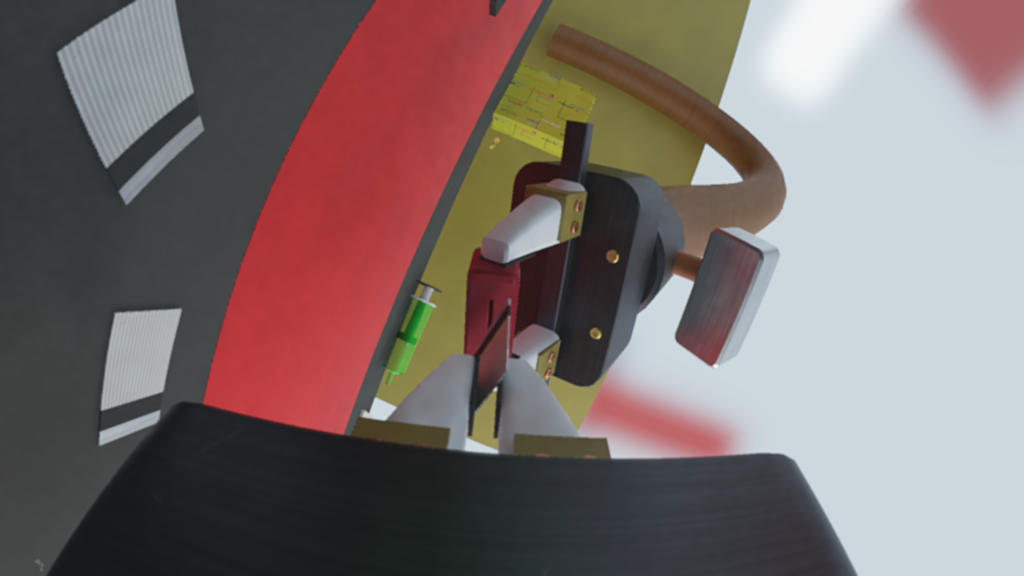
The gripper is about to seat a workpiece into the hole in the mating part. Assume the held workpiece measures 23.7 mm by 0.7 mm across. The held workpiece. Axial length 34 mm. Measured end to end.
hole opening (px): (488,335)
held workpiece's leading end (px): (489,329)
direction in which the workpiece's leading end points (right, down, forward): [0.02, -0.43, 0.90]
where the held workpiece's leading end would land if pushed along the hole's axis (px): (489,325)

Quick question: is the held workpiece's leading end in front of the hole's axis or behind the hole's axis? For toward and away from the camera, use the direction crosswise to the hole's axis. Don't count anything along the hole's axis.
in front

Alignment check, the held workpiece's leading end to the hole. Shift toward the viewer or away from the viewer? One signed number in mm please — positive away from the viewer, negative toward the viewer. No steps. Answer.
4

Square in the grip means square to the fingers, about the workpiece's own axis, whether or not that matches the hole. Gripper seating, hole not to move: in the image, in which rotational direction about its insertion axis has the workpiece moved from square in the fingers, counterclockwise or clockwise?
Clockwise

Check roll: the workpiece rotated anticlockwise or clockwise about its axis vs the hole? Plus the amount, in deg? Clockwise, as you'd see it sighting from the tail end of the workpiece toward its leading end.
clockwise, 26°

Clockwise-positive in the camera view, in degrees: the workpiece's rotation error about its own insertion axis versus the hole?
26°
